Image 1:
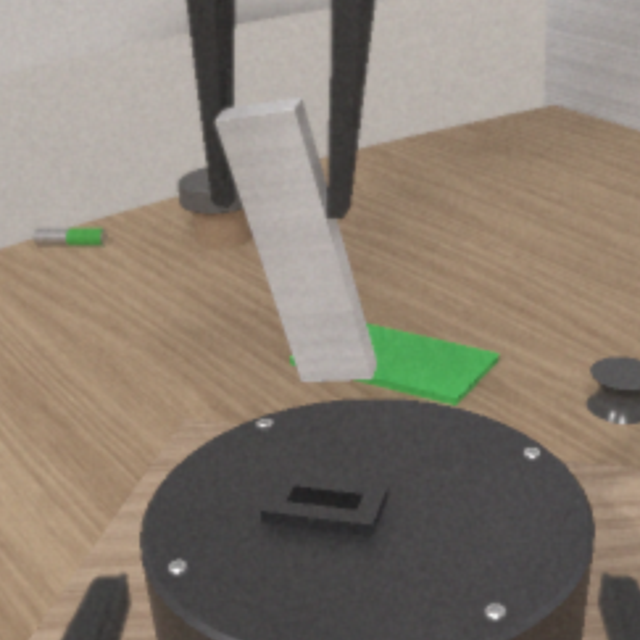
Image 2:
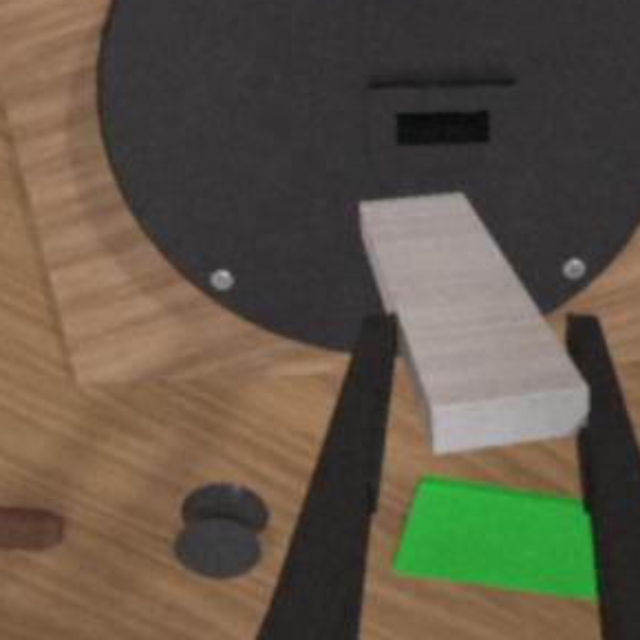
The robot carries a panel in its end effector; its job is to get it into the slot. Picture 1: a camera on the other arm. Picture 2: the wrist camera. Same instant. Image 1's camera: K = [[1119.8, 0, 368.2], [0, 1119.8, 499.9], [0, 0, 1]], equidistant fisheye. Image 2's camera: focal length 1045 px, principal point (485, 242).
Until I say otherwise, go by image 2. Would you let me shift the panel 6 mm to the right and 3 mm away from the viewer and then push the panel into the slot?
No. Tilt the panel's back end 9° to the left and 10° away from the viewer, pivoting on its tip. Then make that move, and guide it straight in.

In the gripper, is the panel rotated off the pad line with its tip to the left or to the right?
left

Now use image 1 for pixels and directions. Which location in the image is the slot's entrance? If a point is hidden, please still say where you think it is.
(324, 497)

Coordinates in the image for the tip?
(339, 373)

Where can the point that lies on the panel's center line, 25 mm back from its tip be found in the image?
(314, 290)

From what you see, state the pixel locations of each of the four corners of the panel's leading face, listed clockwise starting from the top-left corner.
(308, 367), (377, 364), (372, 379), (302, 382)

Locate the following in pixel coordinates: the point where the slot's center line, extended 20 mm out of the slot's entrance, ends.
(321, 435)

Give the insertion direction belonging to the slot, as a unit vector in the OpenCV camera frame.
[0.03, 0.82, 0.57]

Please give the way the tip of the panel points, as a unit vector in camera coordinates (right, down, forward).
[0.22, 0.71, 0.66]

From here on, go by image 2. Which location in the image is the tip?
(412, 213)

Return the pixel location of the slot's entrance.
(443, 128)

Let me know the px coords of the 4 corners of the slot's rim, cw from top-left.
(395, 113), (489, 110), (489, 143), (396, 146)

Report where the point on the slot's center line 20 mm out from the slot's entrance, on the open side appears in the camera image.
(445, 172)

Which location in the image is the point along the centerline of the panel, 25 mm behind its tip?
(436, 265)

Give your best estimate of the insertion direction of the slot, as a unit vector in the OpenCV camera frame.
[-0.06, -0.52, 0.85]

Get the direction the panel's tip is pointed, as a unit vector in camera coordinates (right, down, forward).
[-0.22, -0.35, 0.91]

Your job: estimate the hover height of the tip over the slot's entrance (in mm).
40

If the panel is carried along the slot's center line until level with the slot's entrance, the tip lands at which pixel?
(412, 117)

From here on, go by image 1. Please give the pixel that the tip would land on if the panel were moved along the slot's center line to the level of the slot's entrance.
(345, 506)

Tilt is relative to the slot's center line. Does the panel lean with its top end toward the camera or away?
toward
